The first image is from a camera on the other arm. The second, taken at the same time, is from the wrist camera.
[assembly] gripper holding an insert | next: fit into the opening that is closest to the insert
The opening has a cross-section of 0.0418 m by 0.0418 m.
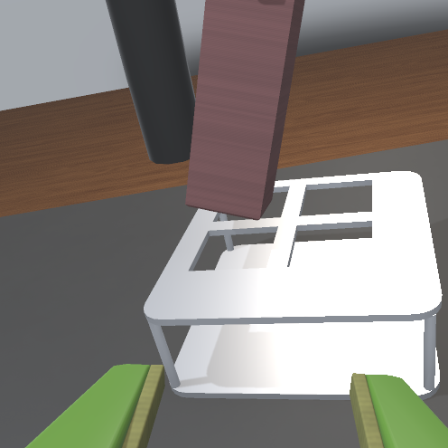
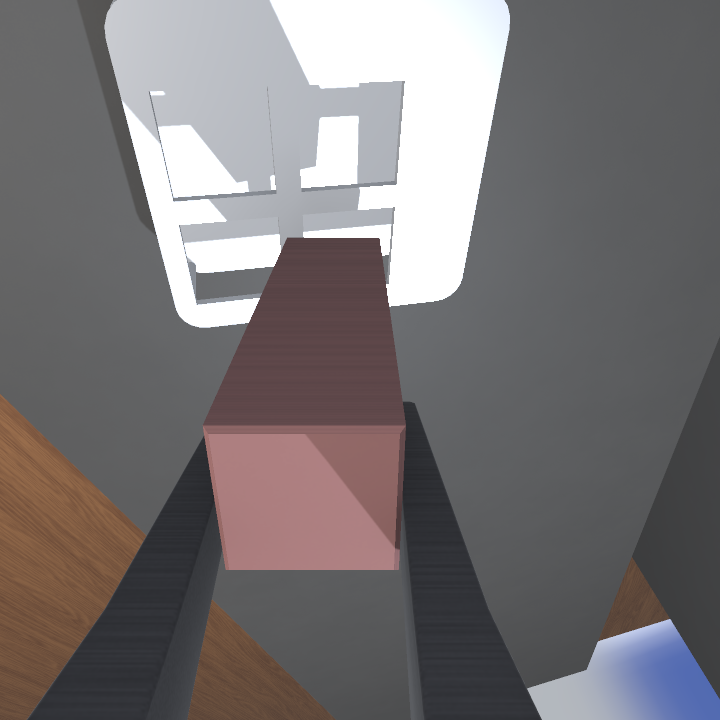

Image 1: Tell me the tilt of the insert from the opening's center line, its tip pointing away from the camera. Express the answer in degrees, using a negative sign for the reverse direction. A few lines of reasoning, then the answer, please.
If it were straight, the insert would be seen about 65° from end-on
It's seen about 73° from end-on
Its back end leans 73 - 65 = 8° further from the camera, so its tip points nearer to the camera
Answer: -8

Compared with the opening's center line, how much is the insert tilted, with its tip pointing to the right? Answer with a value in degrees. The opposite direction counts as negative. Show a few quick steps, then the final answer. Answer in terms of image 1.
Tip at (230, 204)
50 mm back along its center line: (243, 109)
If it were straight, that would be at (210, 112)
The difference has a component of 33.1 px to the right
At about 2.02 px/mm, that's 33.1 / 2.02 = 16.4 mm
Its back end leans asin(16.4 / 50) = 19° that way, so its tip points to the left
Answer: -19

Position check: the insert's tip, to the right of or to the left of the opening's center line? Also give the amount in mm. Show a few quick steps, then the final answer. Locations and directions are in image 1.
Tip at (230, 204), opening at (235, 247)
Gap along the axis ≈ 21.0 mm
Pushed straight in, it lands at (238, 237)
Its miss has a component of 5.0 px to the right
Scale that way ≈ 1.81 px/mm
Offset = 5.0 / 1.81 = 2.8 mm
Answer: Right, 2.8 mm

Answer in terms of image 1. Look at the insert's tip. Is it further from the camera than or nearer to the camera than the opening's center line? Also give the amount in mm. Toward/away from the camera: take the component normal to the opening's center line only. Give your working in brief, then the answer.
Image 1: tip at (230, 204), opening at (235, 247)
Image 2: tip at (334, 280), opening at (348, 251)
Let g be the gap along the axis, d the offset away from image 1's camera, and s the offset to the right in image 1
s ≈ 2.8 mm
In image 1 it looks 23.4 mm out along the axis: 0.87 g + 0.5 d = 23.4
In image 2 it looks -10.5 mm across the axis (right is positive): -1.0 d + 0.01 s = -10.5
Solving: g = 20.8 mm, d = 10.5 mm
Answer: Further, 10.5 mm

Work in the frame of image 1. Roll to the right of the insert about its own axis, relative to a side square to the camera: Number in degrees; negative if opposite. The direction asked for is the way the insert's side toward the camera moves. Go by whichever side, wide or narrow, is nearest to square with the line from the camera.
-11
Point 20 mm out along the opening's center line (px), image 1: (227, 215)
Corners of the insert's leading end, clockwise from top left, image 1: (187, 206), (207, 189), (269, 202), (257, 220)
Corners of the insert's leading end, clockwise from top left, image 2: (290, 239), (376, 239), (375, 319), (295, 319)
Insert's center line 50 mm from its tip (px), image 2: (329, 326)
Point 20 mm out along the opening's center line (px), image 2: (358, 275)
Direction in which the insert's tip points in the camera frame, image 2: [0.00, -0.46, 0.89]
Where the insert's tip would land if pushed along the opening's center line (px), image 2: (326, 255)

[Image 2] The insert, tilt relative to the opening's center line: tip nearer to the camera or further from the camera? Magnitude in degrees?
Further, 19°
